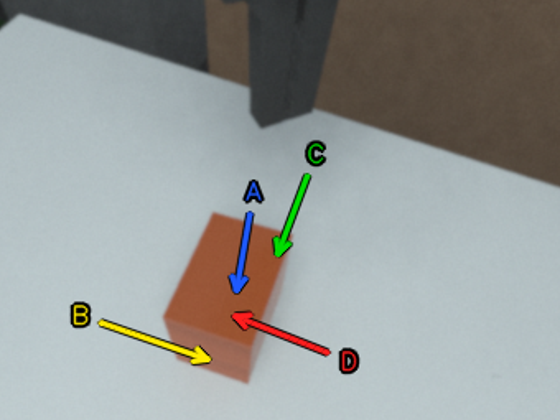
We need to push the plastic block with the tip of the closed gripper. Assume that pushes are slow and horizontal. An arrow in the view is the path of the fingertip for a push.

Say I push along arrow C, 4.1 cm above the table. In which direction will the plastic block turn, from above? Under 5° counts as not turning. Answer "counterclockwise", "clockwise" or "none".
clockwise
